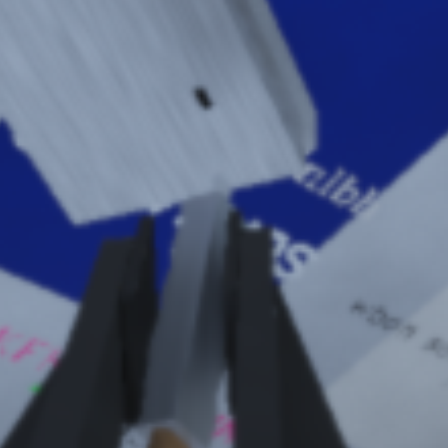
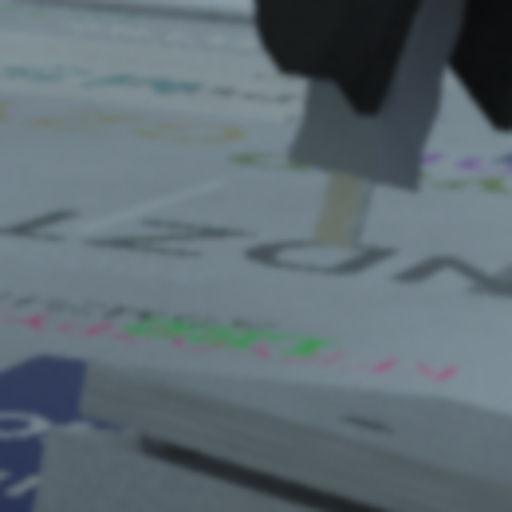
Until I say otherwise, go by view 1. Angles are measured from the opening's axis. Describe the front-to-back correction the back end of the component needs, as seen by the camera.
Leaning toward the camera
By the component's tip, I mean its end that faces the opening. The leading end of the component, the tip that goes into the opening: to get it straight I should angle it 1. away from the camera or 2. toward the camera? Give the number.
1
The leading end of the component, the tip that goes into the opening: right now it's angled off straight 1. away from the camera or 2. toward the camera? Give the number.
2
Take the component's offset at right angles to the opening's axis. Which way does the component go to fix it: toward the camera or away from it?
Toward the camera, 2.7 mm.
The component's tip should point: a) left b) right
a
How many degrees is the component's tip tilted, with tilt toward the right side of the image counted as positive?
4.6°
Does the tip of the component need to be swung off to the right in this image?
No.
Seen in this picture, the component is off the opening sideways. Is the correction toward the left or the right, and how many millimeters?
Toward the left, 4.4 mm
